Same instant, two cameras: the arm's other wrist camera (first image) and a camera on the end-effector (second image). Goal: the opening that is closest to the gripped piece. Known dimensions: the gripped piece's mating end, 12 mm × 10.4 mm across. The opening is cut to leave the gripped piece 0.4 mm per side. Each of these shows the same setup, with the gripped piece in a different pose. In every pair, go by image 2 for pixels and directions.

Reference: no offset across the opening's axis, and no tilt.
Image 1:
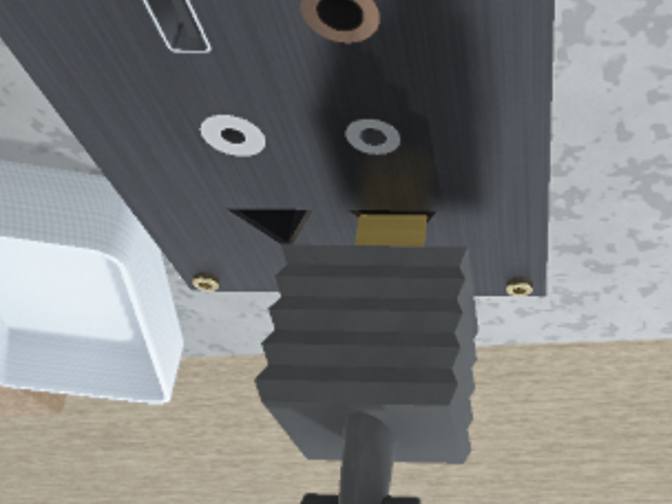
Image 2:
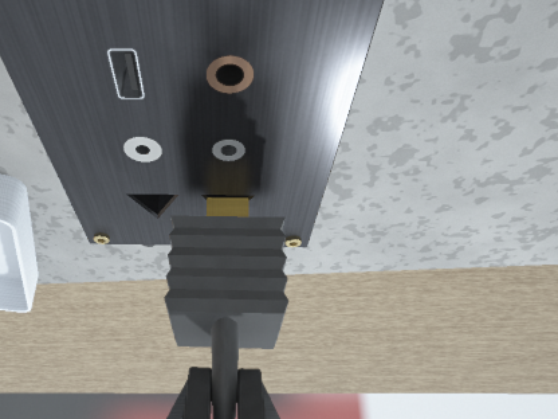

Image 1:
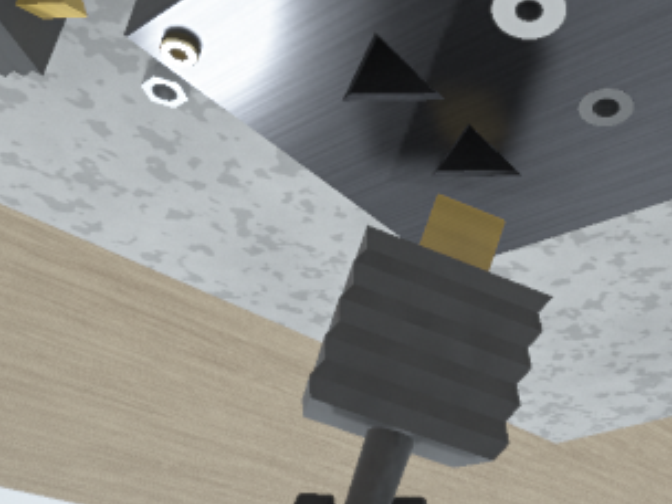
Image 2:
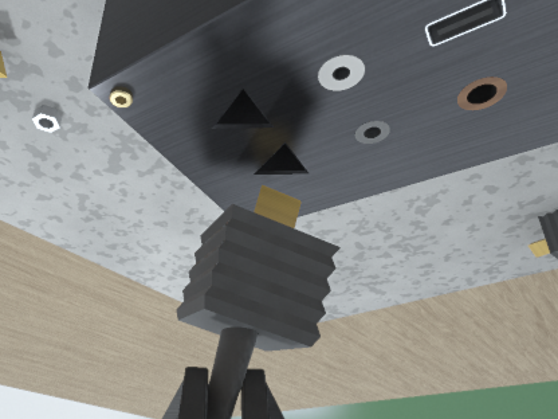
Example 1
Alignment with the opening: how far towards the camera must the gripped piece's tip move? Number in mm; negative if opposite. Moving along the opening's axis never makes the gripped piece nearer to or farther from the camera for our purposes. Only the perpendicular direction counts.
+6

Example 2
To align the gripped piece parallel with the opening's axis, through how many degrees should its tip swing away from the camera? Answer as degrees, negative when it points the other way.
+7.4

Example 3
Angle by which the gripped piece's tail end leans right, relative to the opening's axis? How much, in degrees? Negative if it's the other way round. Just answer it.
-16.0
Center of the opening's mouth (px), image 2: (282, 164)
